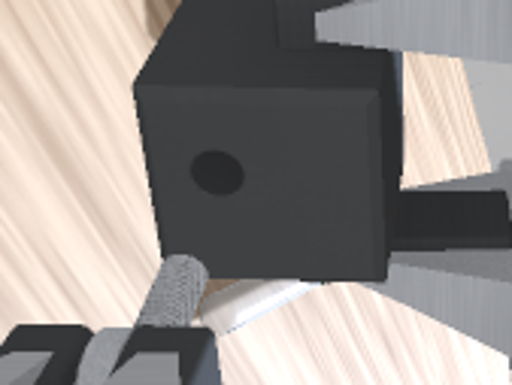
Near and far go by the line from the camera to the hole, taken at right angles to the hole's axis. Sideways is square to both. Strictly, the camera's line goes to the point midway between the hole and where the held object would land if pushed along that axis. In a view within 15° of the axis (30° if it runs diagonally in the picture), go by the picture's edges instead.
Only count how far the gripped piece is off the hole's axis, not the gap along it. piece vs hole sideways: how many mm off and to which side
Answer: 0.6 mm, right

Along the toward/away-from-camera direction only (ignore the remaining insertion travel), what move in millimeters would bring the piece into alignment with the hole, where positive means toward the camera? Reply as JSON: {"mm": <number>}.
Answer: {"mm": 1.6}

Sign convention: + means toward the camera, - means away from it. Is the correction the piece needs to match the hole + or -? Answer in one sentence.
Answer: The correction is +.
